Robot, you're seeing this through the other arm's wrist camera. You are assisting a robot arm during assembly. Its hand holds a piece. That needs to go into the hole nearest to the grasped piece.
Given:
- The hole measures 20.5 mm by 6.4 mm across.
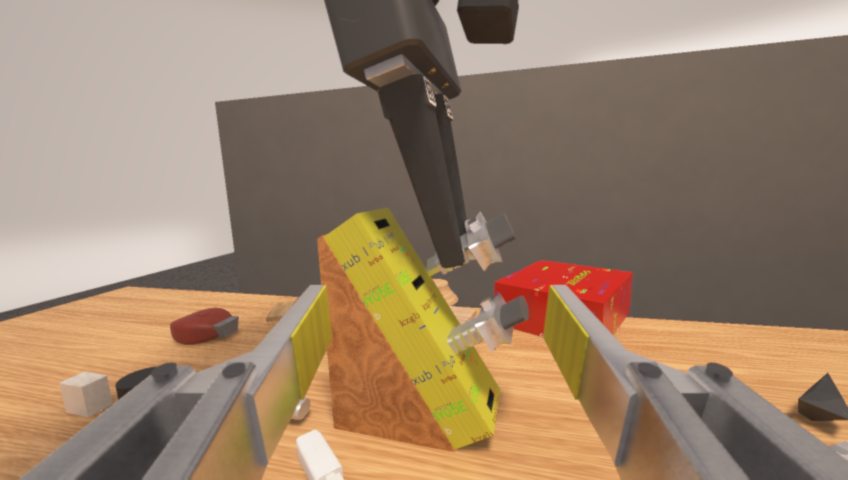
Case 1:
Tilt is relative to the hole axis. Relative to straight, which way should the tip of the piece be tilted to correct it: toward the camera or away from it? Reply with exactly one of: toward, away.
away
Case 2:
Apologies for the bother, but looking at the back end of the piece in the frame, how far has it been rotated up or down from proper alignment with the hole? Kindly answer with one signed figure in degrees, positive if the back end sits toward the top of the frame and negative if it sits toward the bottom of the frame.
-3°
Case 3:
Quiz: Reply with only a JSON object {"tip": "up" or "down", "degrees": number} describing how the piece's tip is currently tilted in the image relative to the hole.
{"tip": "up", "degrees": 3}
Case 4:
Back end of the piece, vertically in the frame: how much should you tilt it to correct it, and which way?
3°, up
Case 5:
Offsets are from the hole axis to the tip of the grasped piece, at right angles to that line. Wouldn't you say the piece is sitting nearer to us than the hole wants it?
No
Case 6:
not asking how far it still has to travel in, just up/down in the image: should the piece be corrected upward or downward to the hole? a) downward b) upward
a
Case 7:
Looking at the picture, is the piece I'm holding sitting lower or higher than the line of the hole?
higher
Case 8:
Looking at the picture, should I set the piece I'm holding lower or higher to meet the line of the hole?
lower
